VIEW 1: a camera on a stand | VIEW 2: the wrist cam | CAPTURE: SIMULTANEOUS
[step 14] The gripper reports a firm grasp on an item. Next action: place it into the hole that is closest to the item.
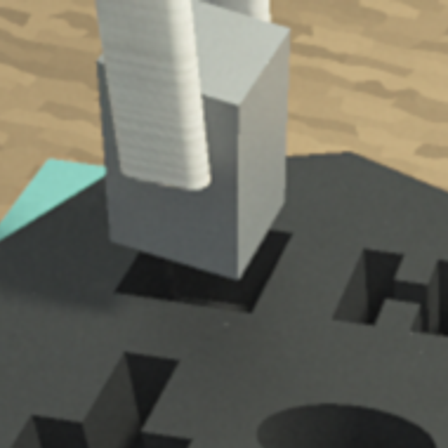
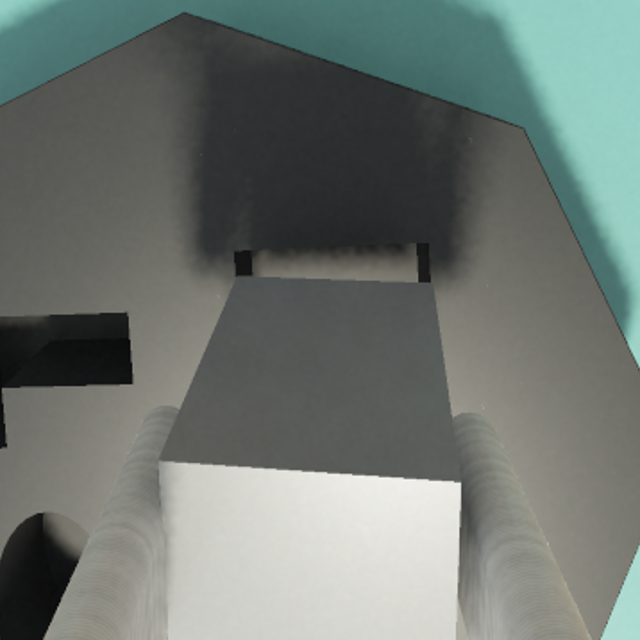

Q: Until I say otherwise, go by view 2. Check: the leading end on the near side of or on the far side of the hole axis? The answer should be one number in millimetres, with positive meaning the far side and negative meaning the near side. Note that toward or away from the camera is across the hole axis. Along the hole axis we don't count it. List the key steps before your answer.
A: View 2: leading end at (333, 368), hole at (335, 342)
View 1: leading end at (199, 221), hole at (206, 261)
Let g be the gap along the axis, d the offset away from view 2's camera, and s the offset to the right in view 2
s ≈ -0.3 mm
In view 2 it looks 4.9 mm out along the axis: 0.33 g + 0.94 d = 4.9
In view 1 it looks 11.4 mm out along the axis: 0.81 g - 0.27 d + 0.51 s = 11.4
Solving: g = 14.3 mm, d = 0.2 mm
Final answer: 0.2

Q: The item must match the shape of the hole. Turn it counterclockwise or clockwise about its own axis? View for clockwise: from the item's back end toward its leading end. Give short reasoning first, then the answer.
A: Across its leading end, its midline runs from (239, 363) to (431, 373)
Matched to the hole, that would run from (240, 368) to (431, 368)
So it's rolled about 3° clockwise
Final answer: counterclockwise

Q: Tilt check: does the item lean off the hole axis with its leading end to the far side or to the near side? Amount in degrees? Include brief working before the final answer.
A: Leading end at (333, 368)
50 mm back along its center line: (312, 558)
If it were straight, that would be at (332, 509)
The difference has a component of 52.6 px to the far side
At about 7.26 px/mm, that's 52.6 / 7.26 = 7.2 mm
Its back end leans asin(7.2 / 50) = 8° that way, so its leading end points to the near side
Final answer: near side, 8 degrees

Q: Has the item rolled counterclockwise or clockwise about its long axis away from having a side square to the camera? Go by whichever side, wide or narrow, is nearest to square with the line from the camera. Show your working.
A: Across its leading end, its midline runs from (239, 363) to (431, 373)
Square to the camera, that would run from (240, 354) to (430, 382)
So it's rolled about 6° counterclockwise
Final answer: counterclockwise

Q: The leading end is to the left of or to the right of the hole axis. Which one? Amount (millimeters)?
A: left, 0.3 mm

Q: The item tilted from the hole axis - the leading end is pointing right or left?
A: right

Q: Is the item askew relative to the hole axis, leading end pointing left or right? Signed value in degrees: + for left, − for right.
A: -3

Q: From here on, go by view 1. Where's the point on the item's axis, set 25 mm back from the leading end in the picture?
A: (198, 148)

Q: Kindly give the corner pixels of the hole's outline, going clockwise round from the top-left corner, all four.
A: (163, 213), (293, 232), (252, 313), (113, 293)

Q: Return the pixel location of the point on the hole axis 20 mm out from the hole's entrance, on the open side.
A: (196, 203)

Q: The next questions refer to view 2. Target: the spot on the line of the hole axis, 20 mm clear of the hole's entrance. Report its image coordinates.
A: (335, 378)

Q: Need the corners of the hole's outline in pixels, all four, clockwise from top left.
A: (233, 251), (428, 242), (438, 433), (246, 437)

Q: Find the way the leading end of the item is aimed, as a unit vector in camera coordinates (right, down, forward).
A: [0.15, -0.22, 0.96]

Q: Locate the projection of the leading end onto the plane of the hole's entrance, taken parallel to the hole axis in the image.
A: (334, 343)

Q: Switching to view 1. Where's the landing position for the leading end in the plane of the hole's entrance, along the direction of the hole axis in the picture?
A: (206, 262)
